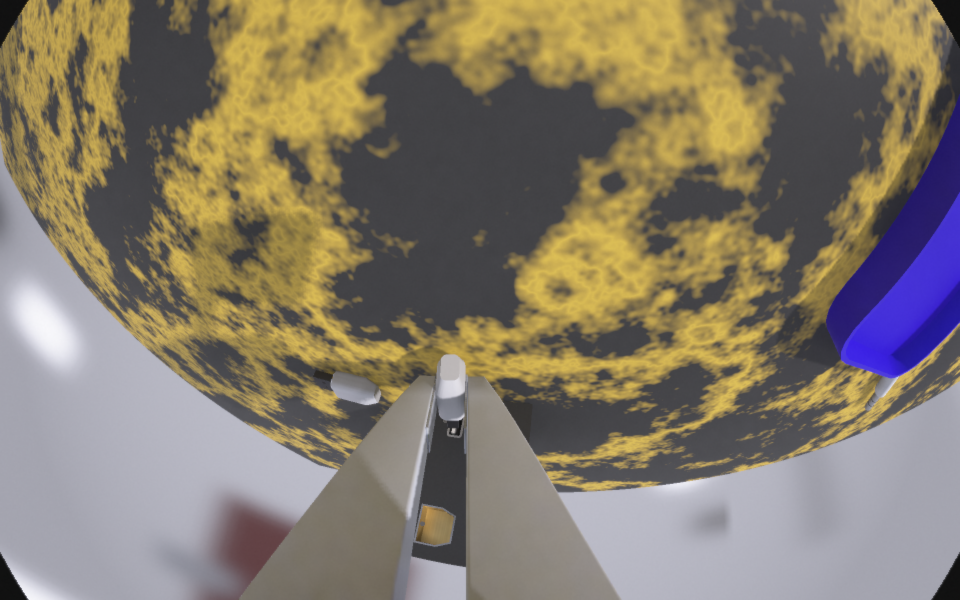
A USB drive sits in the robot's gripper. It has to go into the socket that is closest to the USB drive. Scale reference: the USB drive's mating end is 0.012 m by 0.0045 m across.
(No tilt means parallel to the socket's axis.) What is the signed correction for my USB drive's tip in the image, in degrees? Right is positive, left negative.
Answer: 5°
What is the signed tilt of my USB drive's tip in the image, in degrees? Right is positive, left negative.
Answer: -5°
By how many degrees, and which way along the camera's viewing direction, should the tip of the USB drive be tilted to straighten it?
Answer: 4° away from the camera
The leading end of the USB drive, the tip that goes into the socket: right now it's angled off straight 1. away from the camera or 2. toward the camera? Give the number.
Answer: 2
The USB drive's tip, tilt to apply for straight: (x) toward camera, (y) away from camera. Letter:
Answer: y
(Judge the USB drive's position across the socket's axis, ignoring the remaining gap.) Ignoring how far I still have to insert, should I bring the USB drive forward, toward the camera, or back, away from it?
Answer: I should bring it back.
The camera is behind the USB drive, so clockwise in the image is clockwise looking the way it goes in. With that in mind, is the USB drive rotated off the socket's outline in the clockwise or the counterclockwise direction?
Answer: It's rotated off in the counterclockwise direction.
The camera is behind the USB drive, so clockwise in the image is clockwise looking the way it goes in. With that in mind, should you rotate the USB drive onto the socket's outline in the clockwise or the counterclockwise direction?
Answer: Rotate it in the clockwise direction.
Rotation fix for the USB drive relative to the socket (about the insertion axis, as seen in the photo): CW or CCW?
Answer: CW
